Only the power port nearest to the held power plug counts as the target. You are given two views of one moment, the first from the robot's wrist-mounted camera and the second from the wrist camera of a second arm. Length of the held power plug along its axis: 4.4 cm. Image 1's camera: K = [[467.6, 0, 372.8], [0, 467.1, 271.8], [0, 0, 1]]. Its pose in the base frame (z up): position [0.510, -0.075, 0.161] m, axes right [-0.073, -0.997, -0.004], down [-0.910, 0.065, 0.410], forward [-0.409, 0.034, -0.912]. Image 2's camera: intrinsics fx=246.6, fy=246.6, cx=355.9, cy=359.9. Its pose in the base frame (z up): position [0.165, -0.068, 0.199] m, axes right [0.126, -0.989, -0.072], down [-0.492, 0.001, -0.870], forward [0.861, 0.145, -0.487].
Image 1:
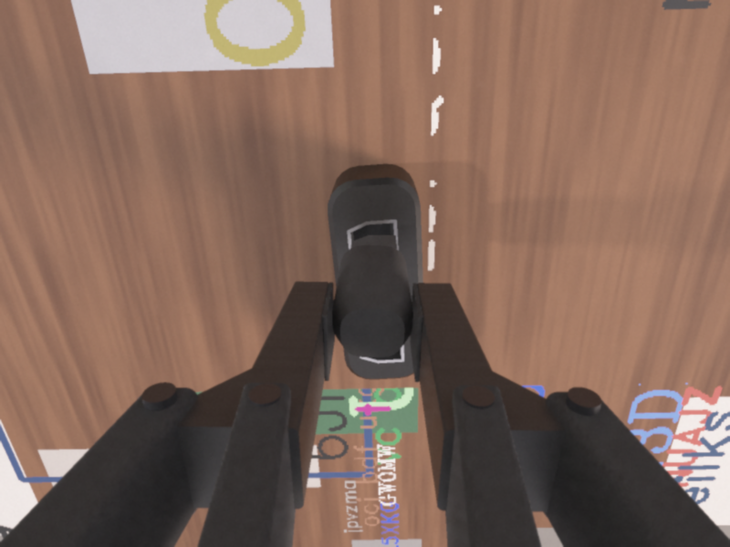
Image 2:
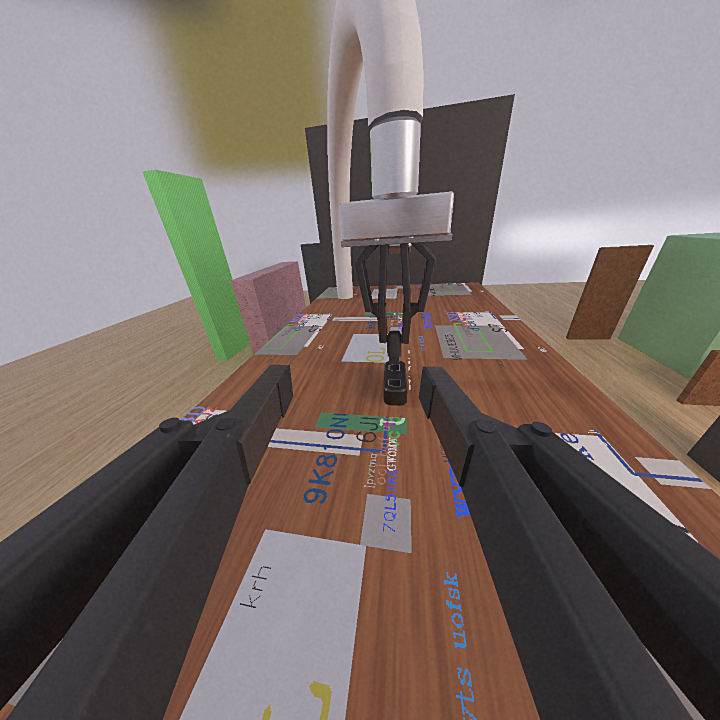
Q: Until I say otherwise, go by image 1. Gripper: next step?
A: Roll the held power plug 5 deg counterclockwise, as seen from its tail end. Then slide it straight in.
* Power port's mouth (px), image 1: (373, 246)
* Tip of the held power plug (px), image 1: (373, 257)
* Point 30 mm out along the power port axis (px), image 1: (372, 288)
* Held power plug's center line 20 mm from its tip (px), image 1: (373, 286)
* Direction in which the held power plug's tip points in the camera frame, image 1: [0.00, -0.41, 0.91]
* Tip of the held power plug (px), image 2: (394, 362)
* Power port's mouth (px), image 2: (394, 367)
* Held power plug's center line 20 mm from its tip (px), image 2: (394, 349)
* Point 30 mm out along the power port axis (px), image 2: (394, 347)
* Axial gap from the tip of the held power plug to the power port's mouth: 0.008 m
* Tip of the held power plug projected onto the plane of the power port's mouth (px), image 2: (394, 367)
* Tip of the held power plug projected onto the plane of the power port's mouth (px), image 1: (373, 246)
